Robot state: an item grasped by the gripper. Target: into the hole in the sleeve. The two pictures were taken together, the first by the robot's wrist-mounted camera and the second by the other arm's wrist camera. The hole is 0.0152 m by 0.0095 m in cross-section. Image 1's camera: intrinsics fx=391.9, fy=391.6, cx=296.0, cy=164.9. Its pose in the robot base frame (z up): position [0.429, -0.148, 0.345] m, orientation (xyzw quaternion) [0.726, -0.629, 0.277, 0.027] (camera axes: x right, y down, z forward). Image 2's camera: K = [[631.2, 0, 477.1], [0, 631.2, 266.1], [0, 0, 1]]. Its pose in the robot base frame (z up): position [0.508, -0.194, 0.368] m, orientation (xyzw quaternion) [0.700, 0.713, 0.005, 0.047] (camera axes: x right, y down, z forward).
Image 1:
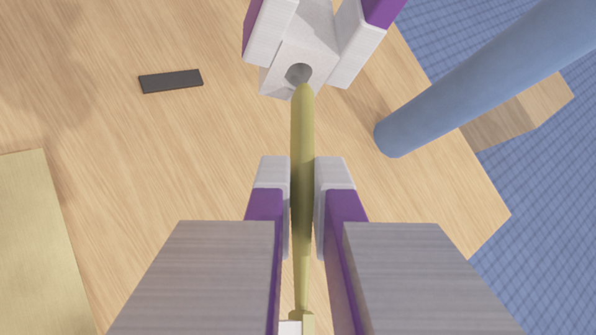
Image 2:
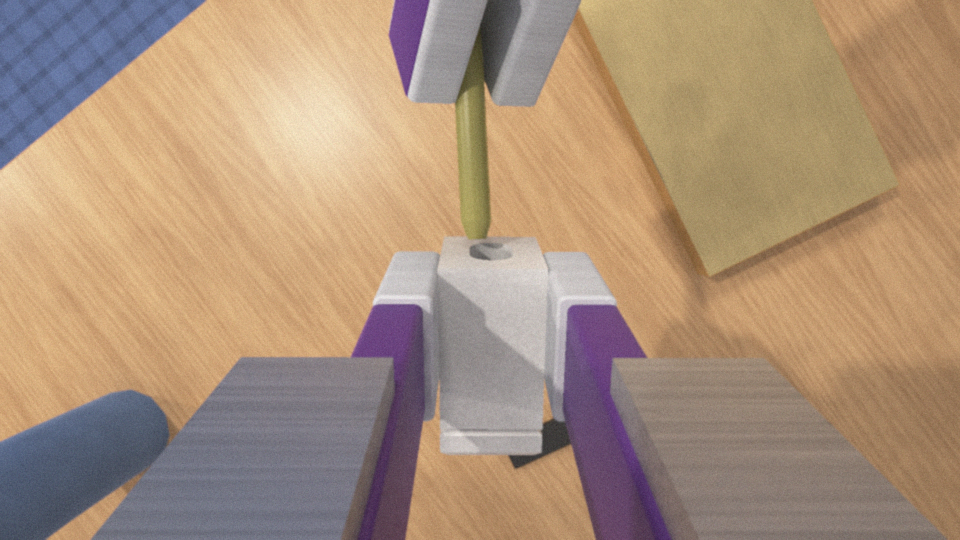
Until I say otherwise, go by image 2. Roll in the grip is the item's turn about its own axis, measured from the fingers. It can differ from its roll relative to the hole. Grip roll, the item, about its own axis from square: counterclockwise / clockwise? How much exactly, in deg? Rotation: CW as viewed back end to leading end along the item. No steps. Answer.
25 deg clockwise
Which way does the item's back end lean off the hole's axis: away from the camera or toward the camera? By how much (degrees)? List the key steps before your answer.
If it were straight, the item would be seen about 76° from end-on
It's seen about 91° from end-on
Its back end leans 91 - 76 = 15° away from the camera, so its leading end points toward the camera
Final answer: 15 deg away
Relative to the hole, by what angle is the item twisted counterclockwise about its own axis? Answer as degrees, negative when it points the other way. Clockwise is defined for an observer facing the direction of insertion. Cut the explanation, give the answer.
-4
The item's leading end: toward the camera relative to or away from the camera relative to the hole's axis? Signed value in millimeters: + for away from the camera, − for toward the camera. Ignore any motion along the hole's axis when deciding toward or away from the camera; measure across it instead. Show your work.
Image 2: leading end at (477, 239), hole at (491, 251)
Image 1: leading end at (302, 87), hole at (297, 77)
Let g be the gap along the axis, d the offset away from image 2's camera, and s the offset to the right in image 2
s ≈ -3.1 mm
In image 2 it looks 2.6 mm out along the axis: 0.97 g + 0.25 d = 2.6
In image 1 it looks 3.9 mm out along the axis: 0.71 g + 0.64 d - 0.3 s = 3.9
Solving: g = 2.1 mm, d = 2.3 mm
Final answer: 2.3
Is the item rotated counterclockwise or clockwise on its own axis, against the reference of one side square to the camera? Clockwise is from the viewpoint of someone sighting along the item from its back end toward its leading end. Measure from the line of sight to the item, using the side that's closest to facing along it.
Clockwise
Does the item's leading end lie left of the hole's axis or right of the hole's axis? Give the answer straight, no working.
Left
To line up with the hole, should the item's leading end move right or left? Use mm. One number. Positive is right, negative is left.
3.1
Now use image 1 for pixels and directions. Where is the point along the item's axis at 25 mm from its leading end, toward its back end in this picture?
(302, 148)
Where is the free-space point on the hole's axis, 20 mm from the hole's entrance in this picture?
(299, 118)
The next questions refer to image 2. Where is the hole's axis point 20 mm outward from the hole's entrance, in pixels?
(492, 159)
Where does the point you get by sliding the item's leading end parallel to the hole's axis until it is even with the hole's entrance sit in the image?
(477, 248)
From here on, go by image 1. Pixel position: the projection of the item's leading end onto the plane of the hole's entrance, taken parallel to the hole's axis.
(302, 83)
